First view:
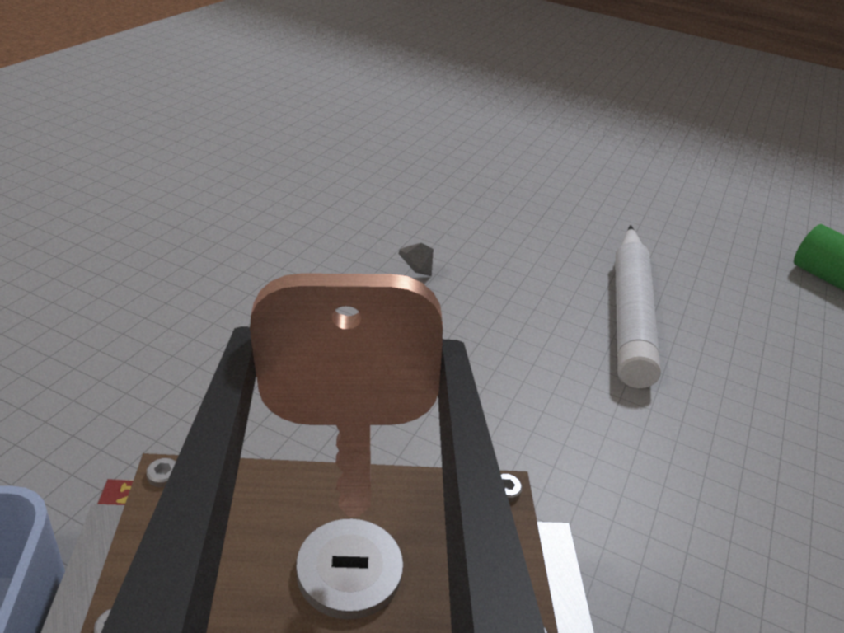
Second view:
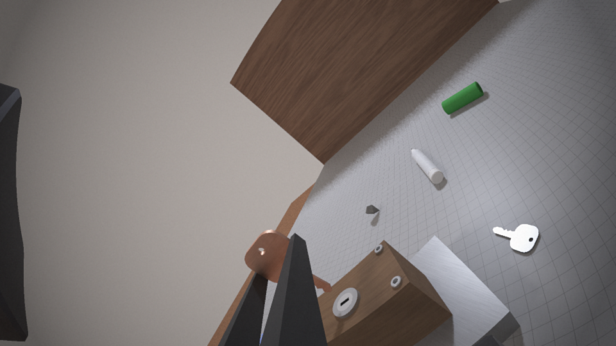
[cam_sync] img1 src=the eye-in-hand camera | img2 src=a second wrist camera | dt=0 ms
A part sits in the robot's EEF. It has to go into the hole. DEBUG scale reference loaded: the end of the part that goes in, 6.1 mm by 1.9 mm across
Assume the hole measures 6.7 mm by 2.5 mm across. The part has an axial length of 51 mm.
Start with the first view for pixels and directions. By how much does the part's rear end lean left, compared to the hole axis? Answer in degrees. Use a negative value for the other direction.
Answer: 4
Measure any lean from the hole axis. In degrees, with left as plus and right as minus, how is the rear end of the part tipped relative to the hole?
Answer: +4°
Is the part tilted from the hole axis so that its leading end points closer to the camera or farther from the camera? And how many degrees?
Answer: Farther, 2 degrees
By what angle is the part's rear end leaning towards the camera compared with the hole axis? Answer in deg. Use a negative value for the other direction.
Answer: 2
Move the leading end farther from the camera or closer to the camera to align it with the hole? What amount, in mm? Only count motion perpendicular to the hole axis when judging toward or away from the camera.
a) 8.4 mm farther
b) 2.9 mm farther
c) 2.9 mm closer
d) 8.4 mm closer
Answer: c
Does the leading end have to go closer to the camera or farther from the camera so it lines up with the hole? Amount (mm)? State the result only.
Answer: Closer, 2.9 mm
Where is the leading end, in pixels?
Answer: (353, 512)
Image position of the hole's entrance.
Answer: (350, 562)
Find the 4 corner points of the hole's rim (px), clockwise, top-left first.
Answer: (332, 555), (368, 557), (368, 568), (331, 567)
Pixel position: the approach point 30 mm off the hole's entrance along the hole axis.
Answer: (359, 449)
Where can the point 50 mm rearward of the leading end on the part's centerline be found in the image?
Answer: (346, 284)
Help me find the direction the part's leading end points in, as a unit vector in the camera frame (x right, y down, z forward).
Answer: [-0.04, 0.78, 0.62]
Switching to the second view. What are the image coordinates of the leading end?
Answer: (330, 290)
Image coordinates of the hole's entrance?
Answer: (344, 301)
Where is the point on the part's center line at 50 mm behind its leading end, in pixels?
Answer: (254, 244)
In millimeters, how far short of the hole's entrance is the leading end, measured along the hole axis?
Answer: 10.7 mm
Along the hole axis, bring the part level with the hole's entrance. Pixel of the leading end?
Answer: (344, 298)
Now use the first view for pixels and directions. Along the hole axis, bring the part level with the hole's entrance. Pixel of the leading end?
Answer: (350, 548)
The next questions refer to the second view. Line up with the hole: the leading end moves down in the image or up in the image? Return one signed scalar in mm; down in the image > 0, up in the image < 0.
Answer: 1.4
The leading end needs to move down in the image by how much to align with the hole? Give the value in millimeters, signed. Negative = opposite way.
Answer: 1.4
